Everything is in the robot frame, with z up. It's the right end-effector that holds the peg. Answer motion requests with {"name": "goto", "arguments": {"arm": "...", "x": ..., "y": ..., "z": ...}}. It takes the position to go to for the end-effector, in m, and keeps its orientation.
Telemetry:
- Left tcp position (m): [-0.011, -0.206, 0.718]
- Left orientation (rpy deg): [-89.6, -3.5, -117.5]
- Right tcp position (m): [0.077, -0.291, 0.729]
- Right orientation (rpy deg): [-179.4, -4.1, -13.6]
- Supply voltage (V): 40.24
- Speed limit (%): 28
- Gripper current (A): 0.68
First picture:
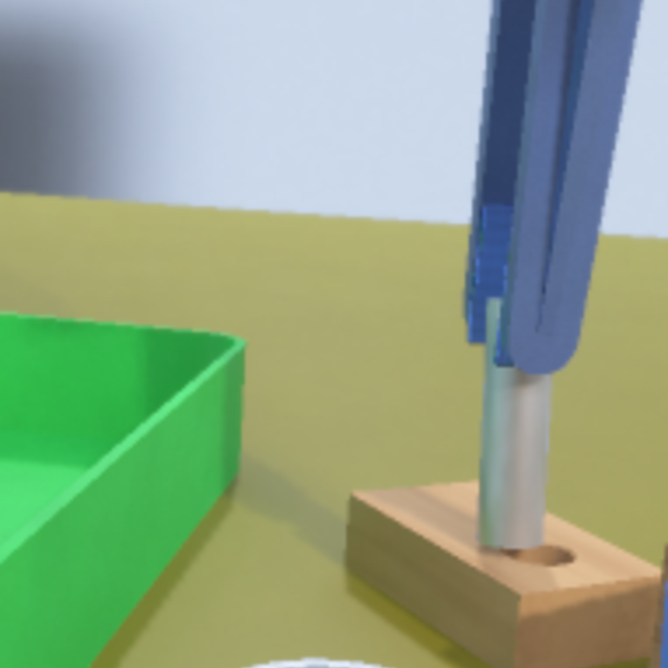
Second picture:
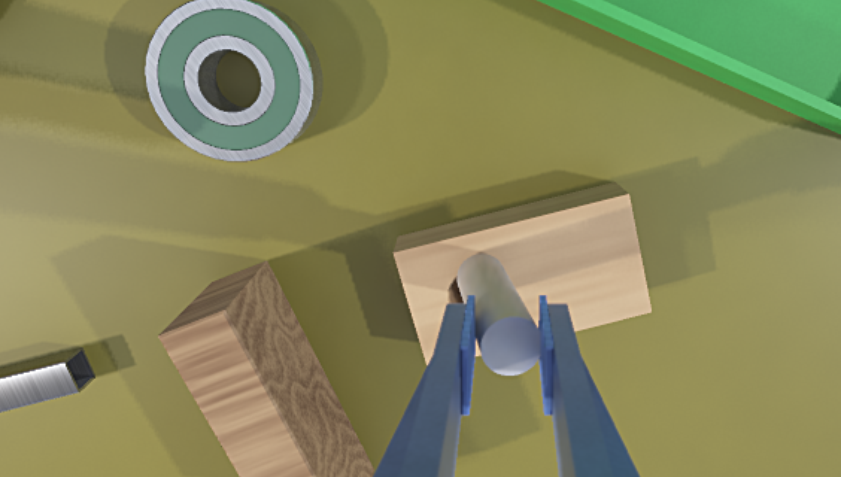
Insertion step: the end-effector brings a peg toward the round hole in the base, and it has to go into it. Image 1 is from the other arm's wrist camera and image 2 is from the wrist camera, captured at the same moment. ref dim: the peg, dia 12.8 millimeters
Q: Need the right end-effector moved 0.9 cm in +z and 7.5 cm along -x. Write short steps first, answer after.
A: Now at [0.077, -0.291, 0.729]
Move by [-0.075, 0.000, 0.009]
x: 0.077 - 0.075 = 0.002
y: -0.291 + 0.000 = -0.291
z: 0.729 + 0.009 = 0.738
Answer: {"name": "goto", "arguments": {"arm": "right", "x": 0.002, "y": -0.291, "z": 0.738}}
